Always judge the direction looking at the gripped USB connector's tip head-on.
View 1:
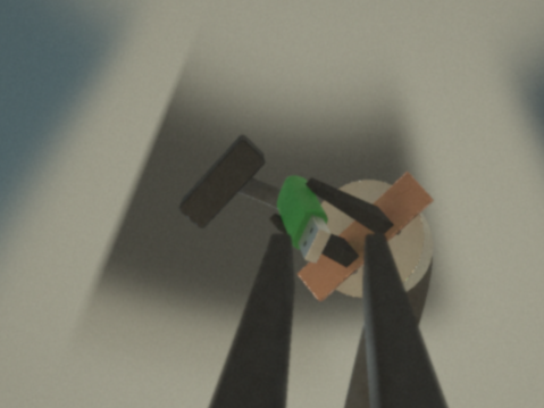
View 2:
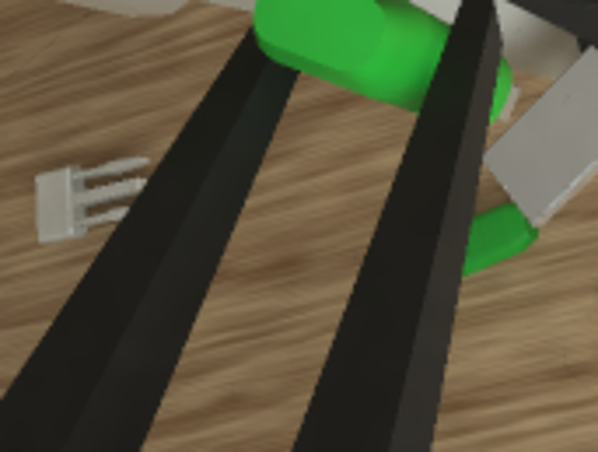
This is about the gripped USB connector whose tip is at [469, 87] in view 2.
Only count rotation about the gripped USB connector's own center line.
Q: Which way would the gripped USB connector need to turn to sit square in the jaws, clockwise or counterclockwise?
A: clockwise
